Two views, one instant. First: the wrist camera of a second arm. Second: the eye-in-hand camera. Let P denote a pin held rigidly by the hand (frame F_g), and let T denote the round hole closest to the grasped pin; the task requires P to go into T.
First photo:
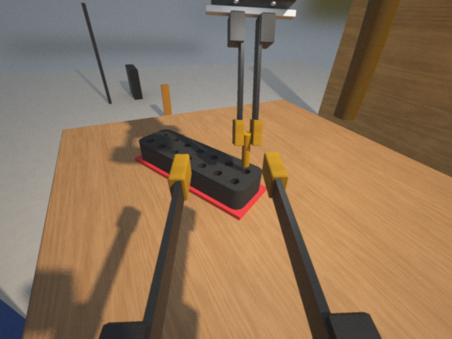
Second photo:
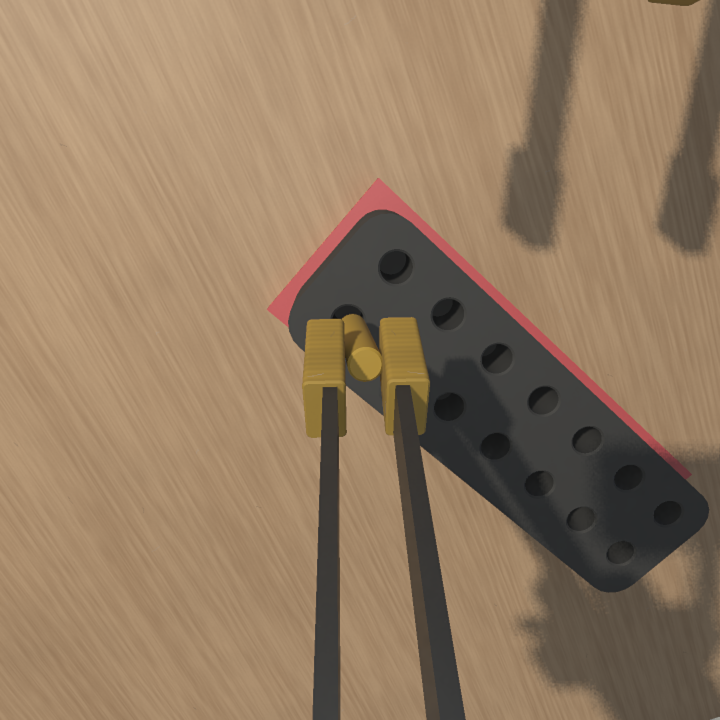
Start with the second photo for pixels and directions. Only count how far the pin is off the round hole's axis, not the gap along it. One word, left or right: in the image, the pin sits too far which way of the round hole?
right
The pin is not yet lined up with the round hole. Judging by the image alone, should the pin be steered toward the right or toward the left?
Toward the left
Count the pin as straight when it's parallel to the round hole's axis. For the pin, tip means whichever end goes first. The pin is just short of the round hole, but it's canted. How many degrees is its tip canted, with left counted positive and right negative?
+3°
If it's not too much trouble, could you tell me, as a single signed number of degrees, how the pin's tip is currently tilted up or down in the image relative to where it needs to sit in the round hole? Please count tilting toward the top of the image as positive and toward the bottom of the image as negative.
-2°
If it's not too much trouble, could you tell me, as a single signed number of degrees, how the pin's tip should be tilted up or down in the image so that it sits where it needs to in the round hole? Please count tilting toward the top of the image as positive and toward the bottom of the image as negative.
+2°
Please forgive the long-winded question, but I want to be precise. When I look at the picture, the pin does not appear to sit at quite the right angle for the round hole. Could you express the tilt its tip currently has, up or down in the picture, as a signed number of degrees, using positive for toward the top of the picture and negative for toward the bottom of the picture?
-2°
